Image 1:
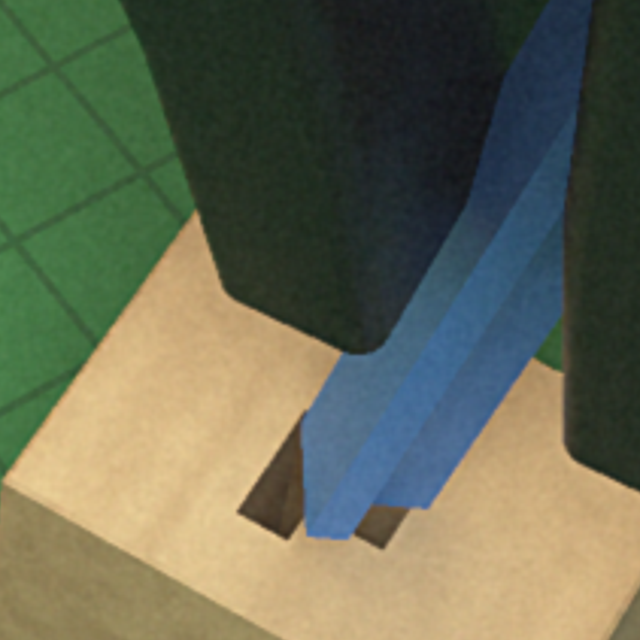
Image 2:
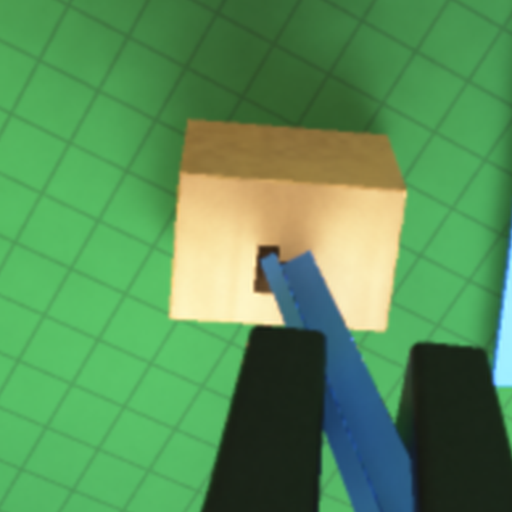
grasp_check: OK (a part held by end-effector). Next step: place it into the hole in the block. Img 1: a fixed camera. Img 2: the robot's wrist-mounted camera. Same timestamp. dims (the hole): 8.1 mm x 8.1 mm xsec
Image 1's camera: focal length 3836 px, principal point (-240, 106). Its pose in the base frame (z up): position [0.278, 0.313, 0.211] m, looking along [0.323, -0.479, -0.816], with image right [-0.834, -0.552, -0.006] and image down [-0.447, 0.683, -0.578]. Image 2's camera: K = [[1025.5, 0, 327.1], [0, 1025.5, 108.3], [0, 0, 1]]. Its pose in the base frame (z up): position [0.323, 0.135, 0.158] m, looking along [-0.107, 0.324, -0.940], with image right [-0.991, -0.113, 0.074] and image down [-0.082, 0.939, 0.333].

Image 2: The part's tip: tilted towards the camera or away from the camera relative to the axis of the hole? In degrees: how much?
towards, 1°

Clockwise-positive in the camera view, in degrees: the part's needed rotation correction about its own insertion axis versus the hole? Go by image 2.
32°

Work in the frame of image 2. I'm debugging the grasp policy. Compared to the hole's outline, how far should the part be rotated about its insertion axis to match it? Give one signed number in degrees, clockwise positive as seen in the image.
32°

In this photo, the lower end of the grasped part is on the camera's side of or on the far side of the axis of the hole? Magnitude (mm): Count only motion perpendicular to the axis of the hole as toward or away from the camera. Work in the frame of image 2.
camera's side, 0.9 mm

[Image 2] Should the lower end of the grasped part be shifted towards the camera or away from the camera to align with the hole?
away

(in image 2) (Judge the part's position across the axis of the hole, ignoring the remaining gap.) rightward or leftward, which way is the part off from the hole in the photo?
rightward

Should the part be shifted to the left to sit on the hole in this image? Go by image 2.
Yes
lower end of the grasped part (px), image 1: (365, 484)
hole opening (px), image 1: (333, 494)
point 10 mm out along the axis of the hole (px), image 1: (355, 402)
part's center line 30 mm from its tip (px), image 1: (528, 230)
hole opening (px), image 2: (282, 270)
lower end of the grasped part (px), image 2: (292, 267)
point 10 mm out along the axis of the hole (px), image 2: (284, 305)
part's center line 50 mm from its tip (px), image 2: (390, 497)
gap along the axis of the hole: 0.7 mm
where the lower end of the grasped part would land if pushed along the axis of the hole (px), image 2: (291, 264)
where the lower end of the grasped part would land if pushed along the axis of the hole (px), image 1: (363, 491)
